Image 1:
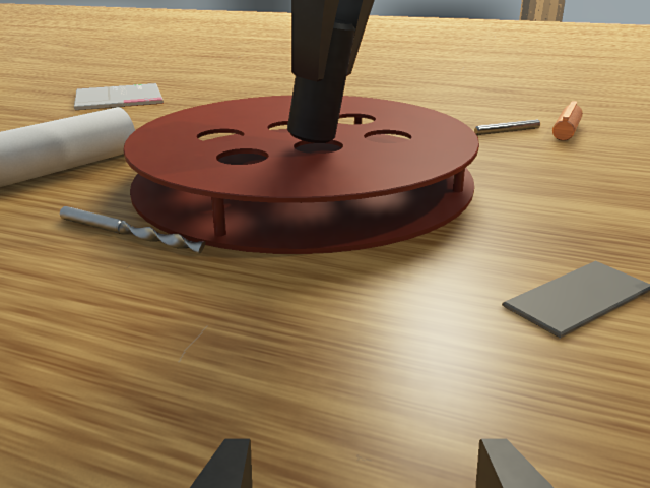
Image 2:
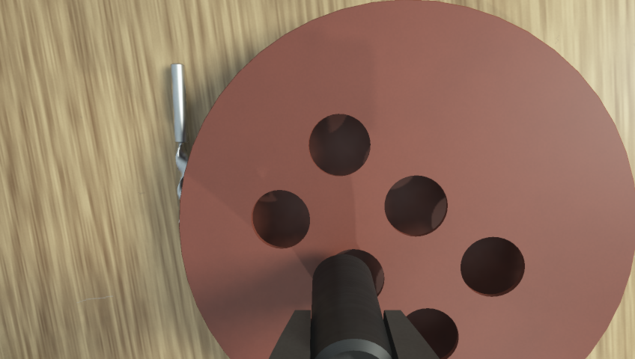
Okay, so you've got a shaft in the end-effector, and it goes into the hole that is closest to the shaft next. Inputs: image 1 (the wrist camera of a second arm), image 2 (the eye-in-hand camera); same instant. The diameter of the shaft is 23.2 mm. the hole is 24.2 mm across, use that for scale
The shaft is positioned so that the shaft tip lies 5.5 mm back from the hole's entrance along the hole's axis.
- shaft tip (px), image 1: (310, 136)
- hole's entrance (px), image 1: (318, 145)
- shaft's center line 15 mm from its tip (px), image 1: (315, 105)
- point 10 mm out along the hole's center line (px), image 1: (318, 125)
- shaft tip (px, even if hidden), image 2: (341, 278)
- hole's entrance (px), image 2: (354, 278)
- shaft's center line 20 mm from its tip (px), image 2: (345, 308)
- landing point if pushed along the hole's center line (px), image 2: (342, 273)
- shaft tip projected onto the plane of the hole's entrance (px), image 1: (310, 148)

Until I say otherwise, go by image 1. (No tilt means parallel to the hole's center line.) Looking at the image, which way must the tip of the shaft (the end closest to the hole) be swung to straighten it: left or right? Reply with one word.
right

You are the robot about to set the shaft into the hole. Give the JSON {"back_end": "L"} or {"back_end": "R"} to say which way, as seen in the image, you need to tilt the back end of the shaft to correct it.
{"back_end": "L"}

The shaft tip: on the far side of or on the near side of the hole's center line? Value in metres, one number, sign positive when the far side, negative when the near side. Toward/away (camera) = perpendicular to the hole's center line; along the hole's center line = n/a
-0.0034

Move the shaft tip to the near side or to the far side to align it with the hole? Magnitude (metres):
0.0034 m to the far side

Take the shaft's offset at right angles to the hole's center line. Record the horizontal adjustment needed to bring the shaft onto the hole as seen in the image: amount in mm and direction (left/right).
3.7 mm right

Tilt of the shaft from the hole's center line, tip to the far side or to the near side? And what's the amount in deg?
1 degree to the near side

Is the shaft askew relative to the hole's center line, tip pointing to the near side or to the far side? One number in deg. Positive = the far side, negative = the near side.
-1
